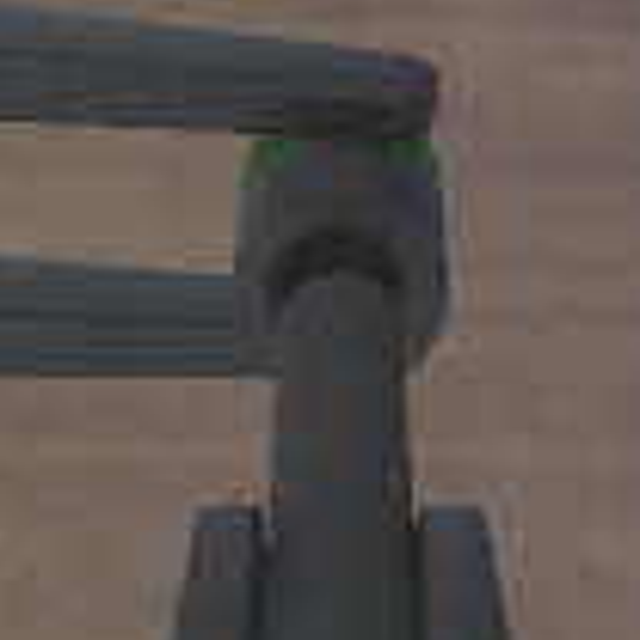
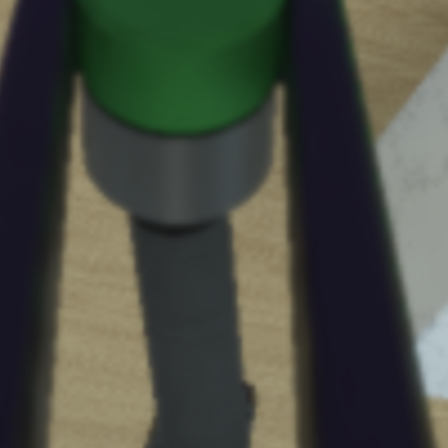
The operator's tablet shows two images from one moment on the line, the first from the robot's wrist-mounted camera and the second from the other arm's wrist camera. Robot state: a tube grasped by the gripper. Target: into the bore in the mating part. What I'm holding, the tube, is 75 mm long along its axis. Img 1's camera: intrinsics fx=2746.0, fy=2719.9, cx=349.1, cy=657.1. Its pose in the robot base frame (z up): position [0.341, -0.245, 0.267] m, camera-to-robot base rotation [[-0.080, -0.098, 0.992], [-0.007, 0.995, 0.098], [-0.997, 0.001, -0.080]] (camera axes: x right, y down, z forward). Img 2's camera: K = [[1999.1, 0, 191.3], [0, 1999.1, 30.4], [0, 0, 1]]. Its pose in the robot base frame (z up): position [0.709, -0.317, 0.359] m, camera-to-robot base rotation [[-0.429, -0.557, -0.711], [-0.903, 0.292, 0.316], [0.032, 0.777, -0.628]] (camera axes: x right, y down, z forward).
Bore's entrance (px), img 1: (341, 293)
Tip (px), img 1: (341, 330)
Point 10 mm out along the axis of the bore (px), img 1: (341, 345)
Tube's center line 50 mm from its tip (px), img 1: (340, 601)
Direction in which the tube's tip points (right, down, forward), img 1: [0.00, -0.46, 0.89]
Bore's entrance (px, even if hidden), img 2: (177, 147)
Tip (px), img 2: (177, 194)
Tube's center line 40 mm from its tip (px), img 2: (202, 417)
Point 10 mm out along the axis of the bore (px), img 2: (176, 212)
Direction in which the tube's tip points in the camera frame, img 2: [-0.06, -0.68, -0.73]
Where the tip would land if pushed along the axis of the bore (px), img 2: (178, 146)
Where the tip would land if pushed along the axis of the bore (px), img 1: (341, 293)
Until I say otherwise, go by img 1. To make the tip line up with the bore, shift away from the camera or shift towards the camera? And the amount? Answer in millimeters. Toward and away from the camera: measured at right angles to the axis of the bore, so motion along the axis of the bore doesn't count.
0 mm
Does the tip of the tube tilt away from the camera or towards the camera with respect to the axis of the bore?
Away
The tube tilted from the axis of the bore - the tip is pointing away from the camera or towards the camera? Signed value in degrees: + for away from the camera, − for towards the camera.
5
